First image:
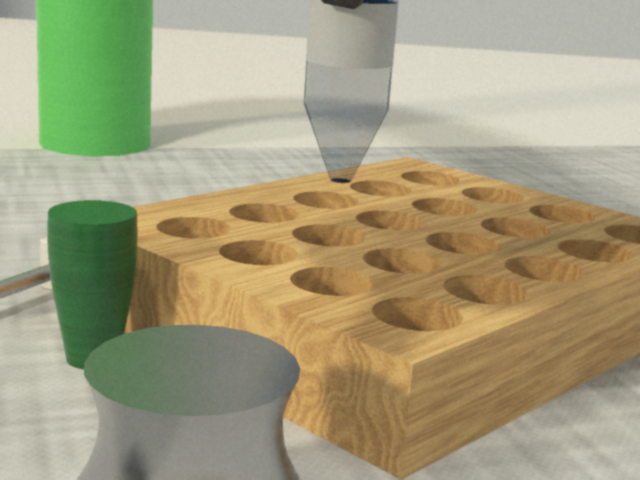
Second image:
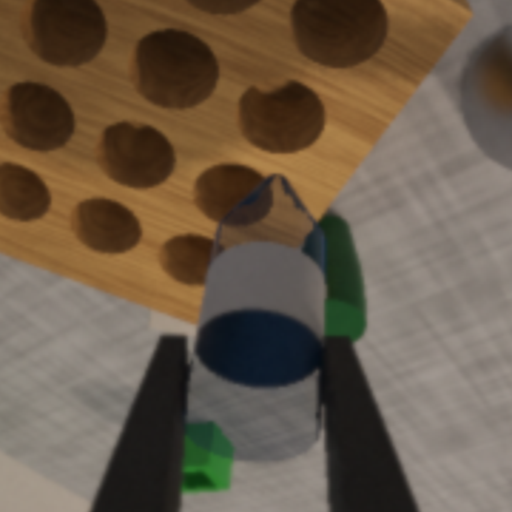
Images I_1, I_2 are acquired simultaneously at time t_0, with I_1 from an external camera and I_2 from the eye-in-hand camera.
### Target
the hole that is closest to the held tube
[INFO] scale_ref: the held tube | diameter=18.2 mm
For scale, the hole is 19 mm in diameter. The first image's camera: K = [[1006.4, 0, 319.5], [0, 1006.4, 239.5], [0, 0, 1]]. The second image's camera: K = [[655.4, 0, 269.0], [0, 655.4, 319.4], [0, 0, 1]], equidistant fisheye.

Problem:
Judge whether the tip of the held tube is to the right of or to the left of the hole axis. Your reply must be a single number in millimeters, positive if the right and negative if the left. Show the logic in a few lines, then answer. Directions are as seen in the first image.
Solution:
Tip at (340, 180), hole at (332, 280)
Gap along the axis ≈ 23.4 mm
Pushed straight in, it lands at (333, 282)
Its miss has a component of 1.1 px to the right
Scale that way ≈ 4.46 px/mm
Offset = 1.1 / 4.46 = 0.2 mm
Answer: 0.2
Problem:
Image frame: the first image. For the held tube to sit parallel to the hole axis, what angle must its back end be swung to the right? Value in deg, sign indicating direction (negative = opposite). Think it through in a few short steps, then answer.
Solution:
Tip at (340, 180)
30 mm back along its center line: (351, 40)
If it were straight, that would be at (351, 40)
The difference has a component of 0.0 px to the left
At about 4.81 px/mm, that's 0.0 / 4.81 = 0.0 mm
Its back end leans asin(0.0 / 30) = 0° that way
Answer: 0
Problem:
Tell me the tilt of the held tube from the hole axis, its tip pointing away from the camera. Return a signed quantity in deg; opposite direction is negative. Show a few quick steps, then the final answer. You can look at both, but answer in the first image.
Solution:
If it were straight, the held tube would be seen about 76° from end-on
It's seen about 76° from end-on
Its back end leans 76 - 76 = 0°
Answer: 0
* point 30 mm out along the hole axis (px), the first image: (341, 149)
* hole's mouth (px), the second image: (280, 117)
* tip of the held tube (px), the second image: (276, 183)
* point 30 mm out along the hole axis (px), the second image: (269, 208)
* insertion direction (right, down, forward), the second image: [0.07, -0.76, 0.64]
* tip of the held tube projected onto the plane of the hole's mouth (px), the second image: (283, 115)
